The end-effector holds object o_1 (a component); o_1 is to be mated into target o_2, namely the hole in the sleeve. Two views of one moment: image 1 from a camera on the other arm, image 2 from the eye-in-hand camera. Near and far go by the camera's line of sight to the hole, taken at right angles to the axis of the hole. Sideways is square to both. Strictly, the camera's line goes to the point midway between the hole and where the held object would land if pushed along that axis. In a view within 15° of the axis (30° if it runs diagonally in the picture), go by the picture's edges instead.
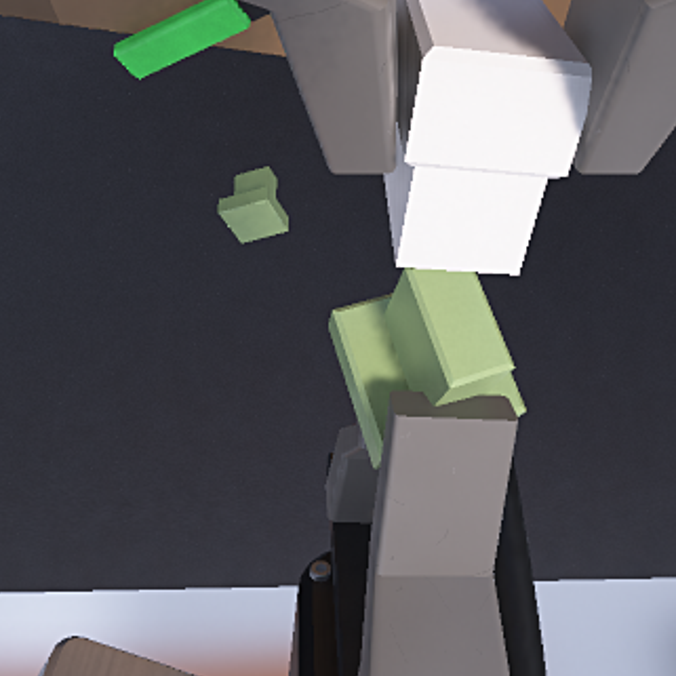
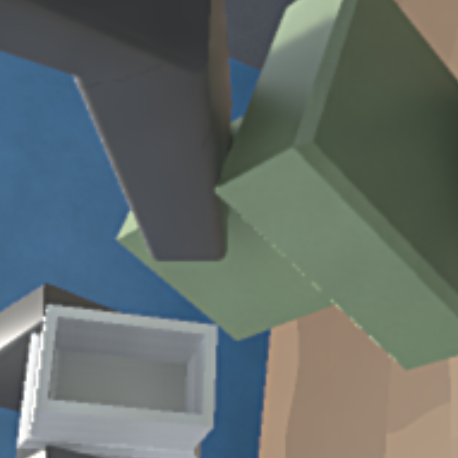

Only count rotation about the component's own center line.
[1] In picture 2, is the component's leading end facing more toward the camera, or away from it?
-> away
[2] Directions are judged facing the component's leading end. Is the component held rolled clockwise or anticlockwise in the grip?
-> anticlockwise
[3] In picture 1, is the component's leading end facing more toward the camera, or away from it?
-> toward
